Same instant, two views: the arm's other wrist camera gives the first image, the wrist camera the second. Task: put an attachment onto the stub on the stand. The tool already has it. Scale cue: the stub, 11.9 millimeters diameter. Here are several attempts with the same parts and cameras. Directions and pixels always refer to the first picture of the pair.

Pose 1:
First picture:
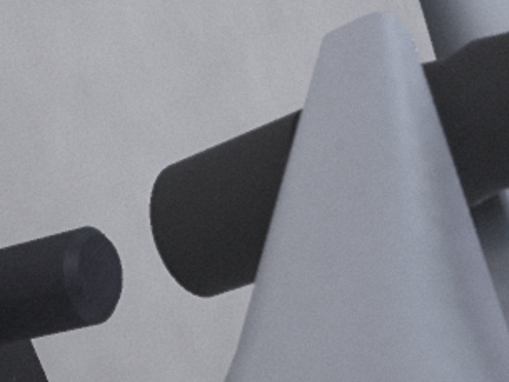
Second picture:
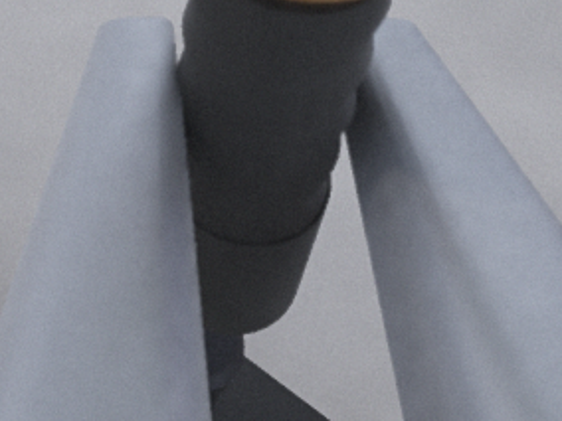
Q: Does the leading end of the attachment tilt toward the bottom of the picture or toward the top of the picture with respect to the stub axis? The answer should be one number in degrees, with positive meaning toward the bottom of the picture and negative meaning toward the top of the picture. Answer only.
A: 5
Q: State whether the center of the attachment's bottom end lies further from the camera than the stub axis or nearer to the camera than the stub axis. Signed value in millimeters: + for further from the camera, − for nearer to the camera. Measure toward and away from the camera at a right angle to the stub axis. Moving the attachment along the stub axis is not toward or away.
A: 2
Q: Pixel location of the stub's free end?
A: (101, 272)

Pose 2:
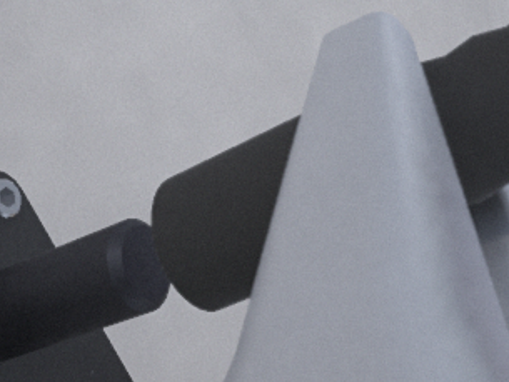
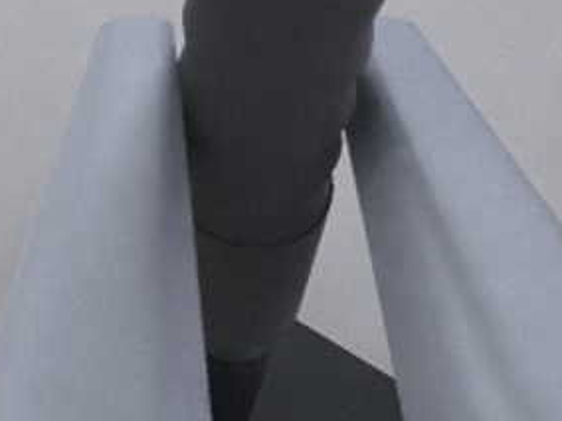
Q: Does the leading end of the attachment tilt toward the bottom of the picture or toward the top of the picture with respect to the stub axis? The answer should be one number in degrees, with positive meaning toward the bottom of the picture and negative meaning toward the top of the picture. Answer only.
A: 3
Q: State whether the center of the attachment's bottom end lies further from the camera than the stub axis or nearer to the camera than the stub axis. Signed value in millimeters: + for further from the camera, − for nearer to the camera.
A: -2
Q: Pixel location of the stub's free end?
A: (147, 261)

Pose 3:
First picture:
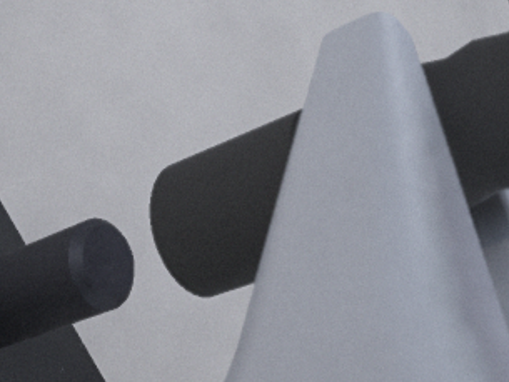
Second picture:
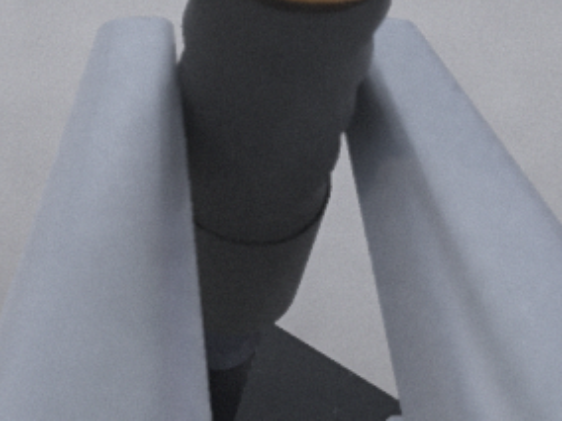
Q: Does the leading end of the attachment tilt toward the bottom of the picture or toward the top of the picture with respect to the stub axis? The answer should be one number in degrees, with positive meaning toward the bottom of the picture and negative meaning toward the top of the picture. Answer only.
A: 0
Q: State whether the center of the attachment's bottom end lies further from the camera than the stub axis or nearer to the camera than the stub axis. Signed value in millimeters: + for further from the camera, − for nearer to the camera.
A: 0
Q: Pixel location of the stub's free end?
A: (109, 260)

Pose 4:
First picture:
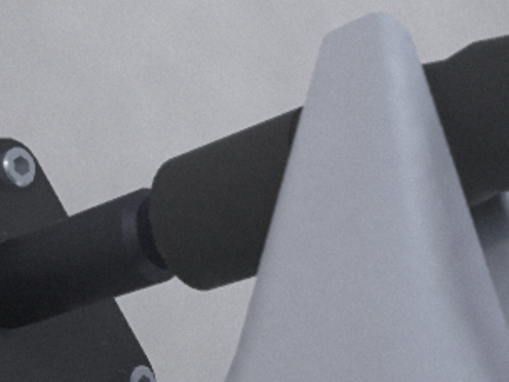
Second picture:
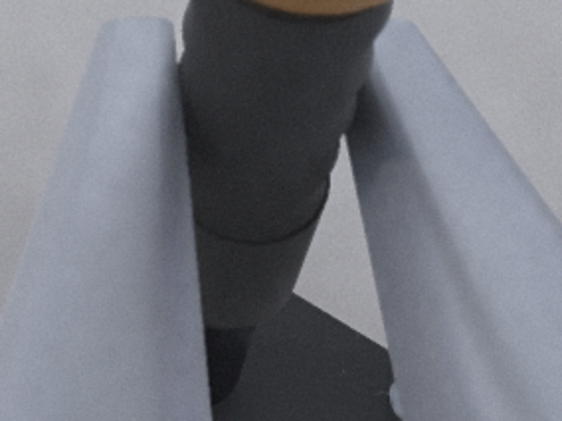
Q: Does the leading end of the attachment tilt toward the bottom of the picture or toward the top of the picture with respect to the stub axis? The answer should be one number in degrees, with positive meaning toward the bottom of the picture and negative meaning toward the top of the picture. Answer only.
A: 0
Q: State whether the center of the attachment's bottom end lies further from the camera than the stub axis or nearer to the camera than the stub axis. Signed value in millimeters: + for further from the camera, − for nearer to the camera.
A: 0
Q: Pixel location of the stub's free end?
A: (162, 231)

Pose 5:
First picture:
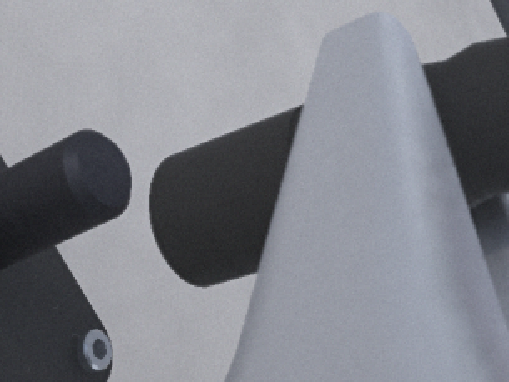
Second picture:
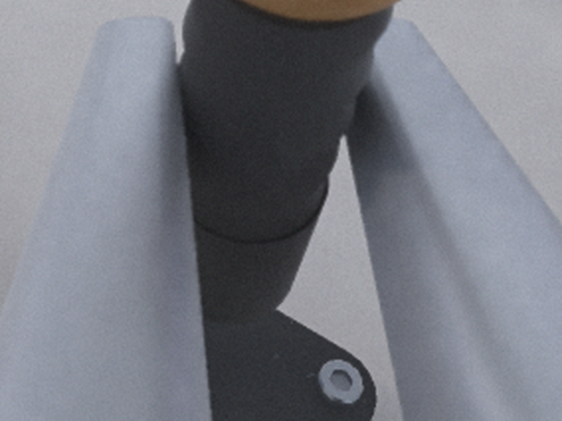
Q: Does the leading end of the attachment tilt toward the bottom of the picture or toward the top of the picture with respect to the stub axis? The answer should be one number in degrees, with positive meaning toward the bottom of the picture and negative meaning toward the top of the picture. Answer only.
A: -4
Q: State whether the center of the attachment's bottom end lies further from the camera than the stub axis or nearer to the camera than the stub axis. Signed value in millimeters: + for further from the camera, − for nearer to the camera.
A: 3
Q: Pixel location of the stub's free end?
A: (106, 169)
